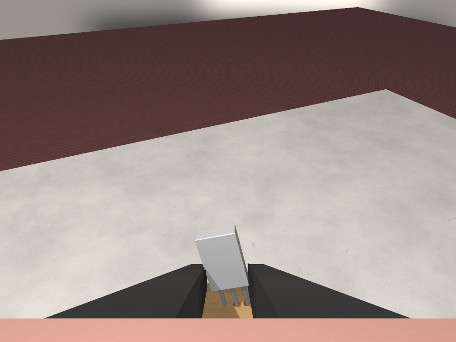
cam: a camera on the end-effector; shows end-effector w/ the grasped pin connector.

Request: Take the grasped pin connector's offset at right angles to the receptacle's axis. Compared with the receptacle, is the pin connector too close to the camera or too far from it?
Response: Too close
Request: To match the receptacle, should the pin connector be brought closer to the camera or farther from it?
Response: Farther
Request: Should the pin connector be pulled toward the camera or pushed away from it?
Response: pushed
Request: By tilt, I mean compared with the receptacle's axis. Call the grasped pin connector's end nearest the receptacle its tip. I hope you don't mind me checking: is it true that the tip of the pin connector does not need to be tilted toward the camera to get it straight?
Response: Yes
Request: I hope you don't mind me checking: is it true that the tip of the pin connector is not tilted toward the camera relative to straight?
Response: No
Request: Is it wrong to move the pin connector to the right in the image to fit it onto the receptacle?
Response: No
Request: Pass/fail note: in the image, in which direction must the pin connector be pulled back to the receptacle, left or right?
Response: Right
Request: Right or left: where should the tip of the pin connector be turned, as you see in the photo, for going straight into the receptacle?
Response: left
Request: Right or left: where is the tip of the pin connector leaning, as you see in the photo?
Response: right
